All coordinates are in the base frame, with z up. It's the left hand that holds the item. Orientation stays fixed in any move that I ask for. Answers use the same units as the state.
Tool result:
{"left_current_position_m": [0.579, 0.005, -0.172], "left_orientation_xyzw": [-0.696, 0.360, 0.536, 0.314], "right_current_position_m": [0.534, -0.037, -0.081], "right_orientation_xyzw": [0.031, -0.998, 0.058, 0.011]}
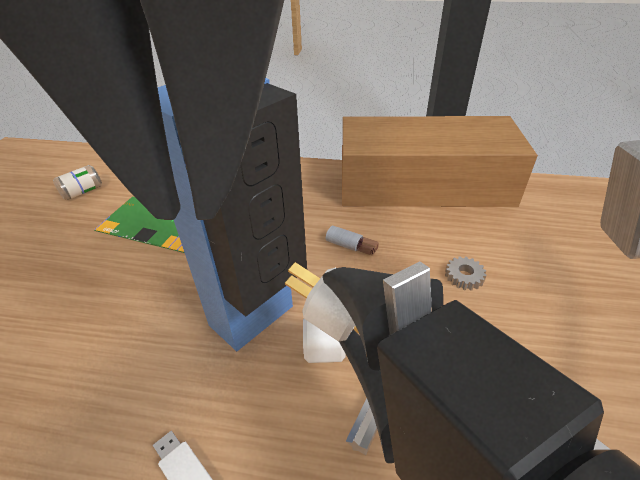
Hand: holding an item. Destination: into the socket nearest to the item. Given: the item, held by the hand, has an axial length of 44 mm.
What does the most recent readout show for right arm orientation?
[0.031, -0.998, 0.058, 0.011]
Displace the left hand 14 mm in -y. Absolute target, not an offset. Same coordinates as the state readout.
[0.579, -0.009, -0.172]
